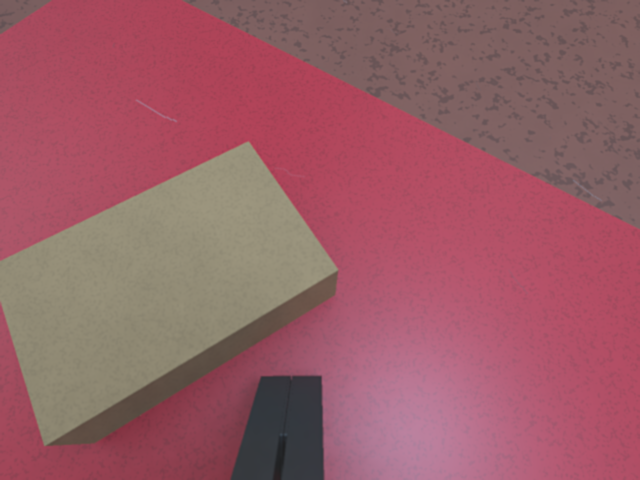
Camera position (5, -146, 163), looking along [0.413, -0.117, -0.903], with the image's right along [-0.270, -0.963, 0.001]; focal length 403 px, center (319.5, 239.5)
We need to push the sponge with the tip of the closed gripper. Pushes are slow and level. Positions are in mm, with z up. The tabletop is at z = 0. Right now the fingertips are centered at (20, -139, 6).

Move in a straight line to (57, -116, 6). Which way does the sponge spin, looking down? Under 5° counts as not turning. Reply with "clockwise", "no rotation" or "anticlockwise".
no rotation

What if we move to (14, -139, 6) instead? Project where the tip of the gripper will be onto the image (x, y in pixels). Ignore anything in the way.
(295, 411)

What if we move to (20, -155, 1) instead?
(333, 383)

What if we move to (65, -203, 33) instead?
(426, 211)

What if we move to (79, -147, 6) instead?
(277, 246)
